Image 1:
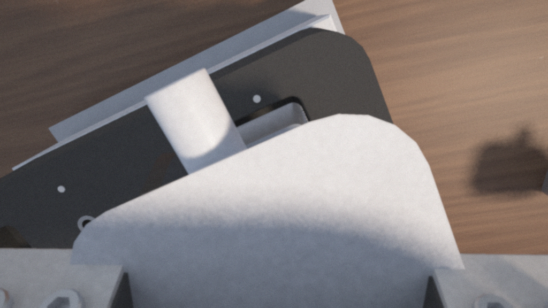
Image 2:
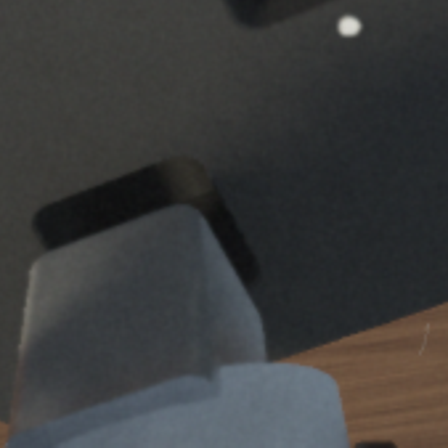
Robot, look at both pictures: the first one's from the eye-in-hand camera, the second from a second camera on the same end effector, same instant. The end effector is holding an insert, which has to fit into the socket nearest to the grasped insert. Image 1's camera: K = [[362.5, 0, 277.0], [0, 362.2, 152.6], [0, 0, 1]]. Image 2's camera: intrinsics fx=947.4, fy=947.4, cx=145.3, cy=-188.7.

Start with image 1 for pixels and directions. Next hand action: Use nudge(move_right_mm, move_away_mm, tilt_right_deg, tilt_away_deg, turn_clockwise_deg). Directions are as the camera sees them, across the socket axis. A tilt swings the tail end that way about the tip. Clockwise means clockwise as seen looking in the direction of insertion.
nudge(-0.1, 0.2, 0, 0, 0)
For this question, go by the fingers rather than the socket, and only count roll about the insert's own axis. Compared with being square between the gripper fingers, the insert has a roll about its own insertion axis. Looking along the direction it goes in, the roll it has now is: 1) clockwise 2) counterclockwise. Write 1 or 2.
2
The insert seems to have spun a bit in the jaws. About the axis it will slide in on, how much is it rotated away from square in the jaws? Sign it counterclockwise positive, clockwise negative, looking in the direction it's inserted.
25°
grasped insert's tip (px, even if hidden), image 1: (278, 148)
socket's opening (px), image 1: (278, 142)
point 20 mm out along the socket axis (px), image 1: (277, 169)
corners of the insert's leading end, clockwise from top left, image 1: (229, 131), (297, 101), (325, 165), (261, 192)
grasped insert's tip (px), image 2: (147, 290)
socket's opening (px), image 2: (148, 249)
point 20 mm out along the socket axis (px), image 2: (148, 407)
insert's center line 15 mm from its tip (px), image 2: (147, 416)
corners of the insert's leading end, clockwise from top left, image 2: (30, 258), (190, 198), (261, 321), (108, 374)
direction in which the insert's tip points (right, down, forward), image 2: [0.00, -0.35, 0.94]
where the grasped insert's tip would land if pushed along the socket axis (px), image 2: (147, 250)
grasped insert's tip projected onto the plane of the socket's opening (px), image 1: (278, 141)
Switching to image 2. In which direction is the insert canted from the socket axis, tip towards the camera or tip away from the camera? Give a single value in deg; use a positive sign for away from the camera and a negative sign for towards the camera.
0
